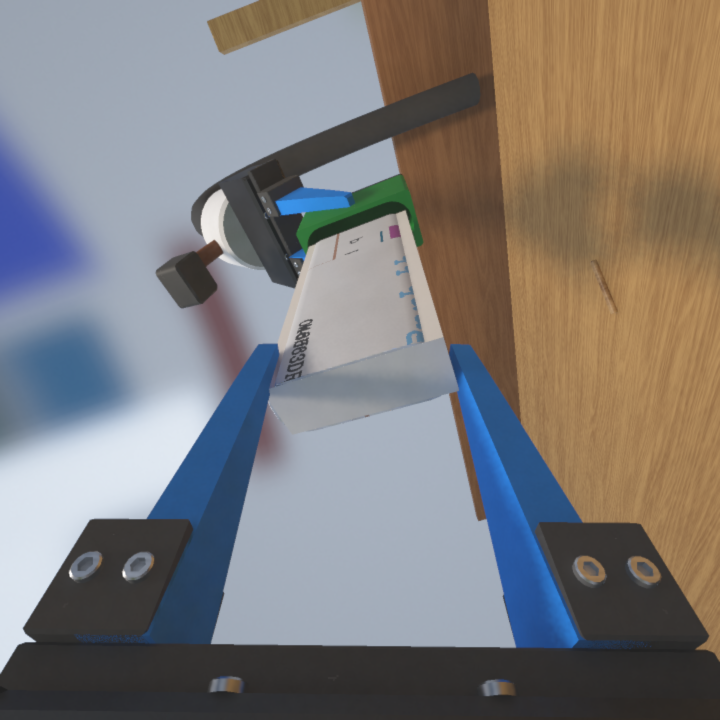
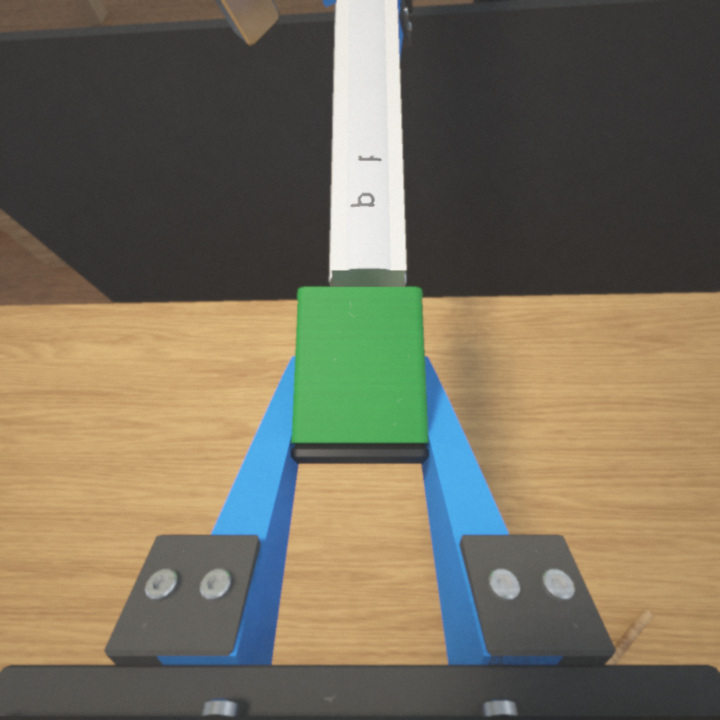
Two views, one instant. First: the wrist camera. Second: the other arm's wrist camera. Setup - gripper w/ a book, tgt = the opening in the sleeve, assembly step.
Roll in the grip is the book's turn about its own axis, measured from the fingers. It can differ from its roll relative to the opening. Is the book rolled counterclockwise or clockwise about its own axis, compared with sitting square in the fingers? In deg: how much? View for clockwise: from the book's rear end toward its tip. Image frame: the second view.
counterclockwise, 21°

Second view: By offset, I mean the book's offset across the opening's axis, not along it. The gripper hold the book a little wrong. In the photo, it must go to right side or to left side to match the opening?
Left side

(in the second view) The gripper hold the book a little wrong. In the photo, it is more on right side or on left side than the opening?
Right side
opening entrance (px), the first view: (360, 238)
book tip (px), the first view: (361, 246)
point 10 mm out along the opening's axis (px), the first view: (360, 244)
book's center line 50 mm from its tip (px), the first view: (360, 285)
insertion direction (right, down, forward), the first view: [0.01, -0.59, 0.80]
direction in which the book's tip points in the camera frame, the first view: [0.01, -0.59, 0.80]
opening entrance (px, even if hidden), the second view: (359, 330)
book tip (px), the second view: (366, 308)
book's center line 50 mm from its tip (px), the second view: (365, 185)
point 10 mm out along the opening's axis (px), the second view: (359, 303)
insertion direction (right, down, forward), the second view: [0.00, 0.97, -0.25]
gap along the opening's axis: 8 mm
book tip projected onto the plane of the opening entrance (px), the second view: (366, 330)
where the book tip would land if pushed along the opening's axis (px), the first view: (361, 241)
